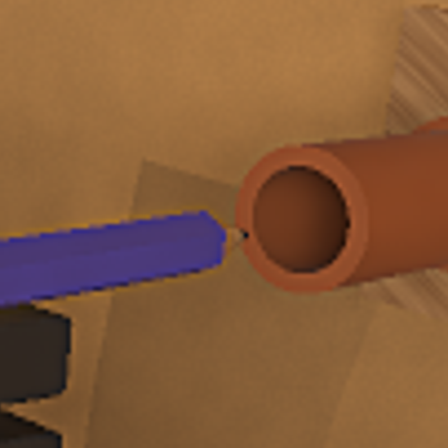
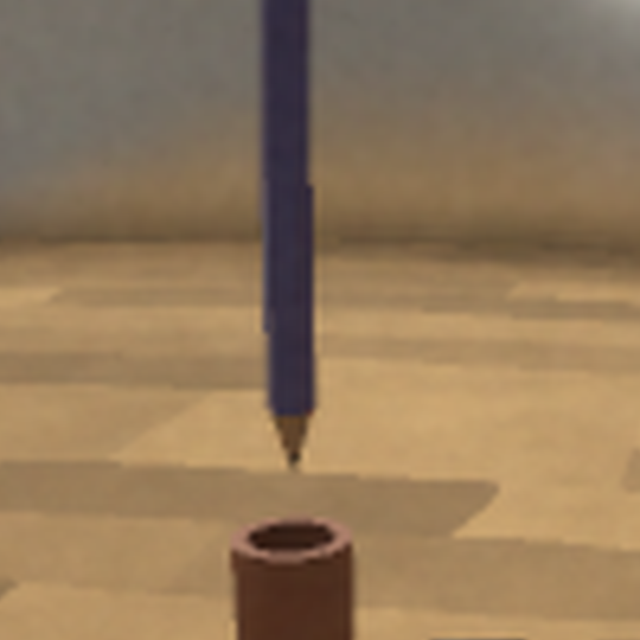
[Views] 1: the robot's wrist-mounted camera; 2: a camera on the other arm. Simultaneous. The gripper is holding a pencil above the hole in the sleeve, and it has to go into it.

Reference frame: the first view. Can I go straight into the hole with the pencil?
Yes. It's lined up and straight, so guide it straight in.
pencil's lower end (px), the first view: (246, 234)
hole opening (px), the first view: (299, 219)
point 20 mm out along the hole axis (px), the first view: (208, 234)
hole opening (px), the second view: (291, 537)
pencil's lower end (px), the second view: (293, 469)
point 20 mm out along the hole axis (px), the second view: (286, 414)
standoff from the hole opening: 11 mm
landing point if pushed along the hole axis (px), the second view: (296, 538)
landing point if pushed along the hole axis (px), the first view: (295, 226)
